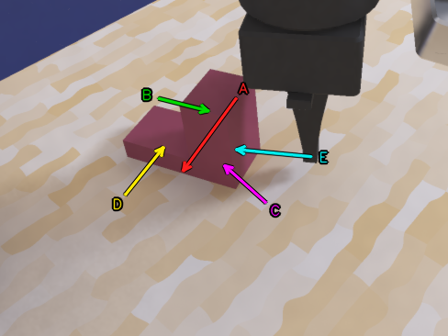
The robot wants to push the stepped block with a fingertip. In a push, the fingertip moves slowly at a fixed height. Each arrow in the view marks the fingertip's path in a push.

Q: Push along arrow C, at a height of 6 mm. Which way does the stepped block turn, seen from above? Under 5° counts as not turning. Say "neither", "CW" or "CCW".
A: neither
